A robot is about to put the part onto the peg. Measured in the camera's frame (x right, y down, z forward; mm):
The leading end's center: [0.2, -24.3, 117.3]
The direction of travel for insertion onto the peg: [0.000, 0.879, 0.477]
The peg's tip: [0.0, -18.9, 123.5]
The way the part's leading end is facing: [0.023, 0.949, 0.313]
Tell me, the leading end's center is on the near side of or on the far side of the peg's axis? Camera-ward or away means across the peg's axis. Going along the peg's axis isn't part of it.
Near side

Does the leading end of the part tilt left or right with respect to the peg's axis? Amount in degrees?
1° right

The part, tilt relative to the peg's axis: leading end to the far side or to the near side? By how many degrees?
10° to the near side

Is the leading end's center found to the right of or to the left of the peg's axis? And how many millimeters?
0 mm
